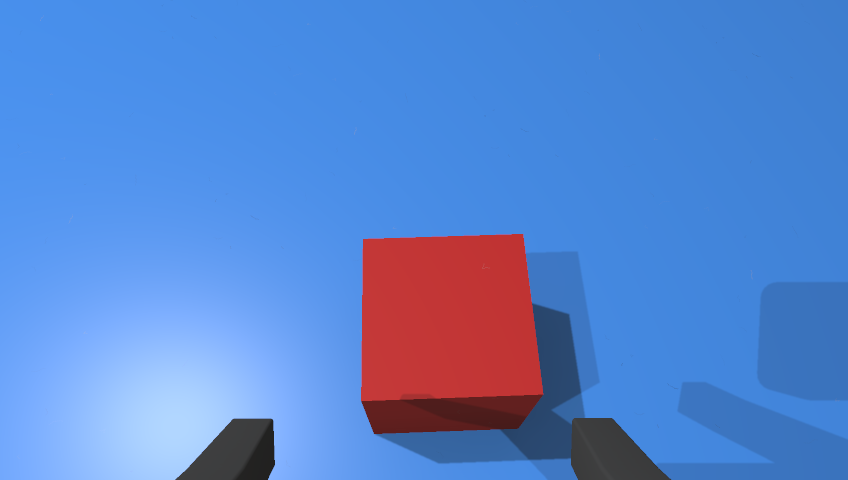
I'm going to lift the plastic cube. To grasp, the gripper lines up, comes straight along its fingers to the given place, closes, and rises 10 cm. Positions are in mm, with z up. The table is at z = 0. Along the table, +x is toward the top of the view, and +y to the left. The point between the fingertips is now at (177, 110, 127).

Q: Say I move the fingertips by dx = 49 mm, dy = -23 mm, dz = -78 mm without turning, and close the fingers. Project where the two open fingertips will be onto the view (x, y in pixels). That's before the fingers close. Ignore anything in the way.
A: (389, 345) and (572, 345)

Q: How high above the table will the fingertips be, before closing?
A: 49 mm

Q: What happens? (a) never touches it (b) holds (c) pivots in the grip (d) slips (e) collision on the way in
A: e

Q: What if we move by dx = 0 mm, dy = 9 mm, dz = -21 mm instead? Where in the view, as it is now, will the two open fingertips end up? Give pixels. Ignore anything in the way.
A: (258, 456) and (522, 455)

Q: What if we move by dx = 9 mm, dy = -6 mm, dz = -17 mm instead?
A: (314, 418) and (578, 418)

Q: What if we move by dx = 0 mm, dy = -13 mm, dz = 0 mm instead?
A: (327, 443) and (624, 442)

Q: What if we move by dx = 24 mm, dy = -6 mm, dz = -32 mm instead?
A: (325, 377) and (559, 377)

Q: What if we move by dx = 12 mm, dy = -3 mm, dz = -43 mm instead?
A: (317, 424) and (545, 424)

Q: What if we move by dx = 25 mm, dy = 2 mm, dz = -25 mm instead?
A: (294, 369) and (536, 369)
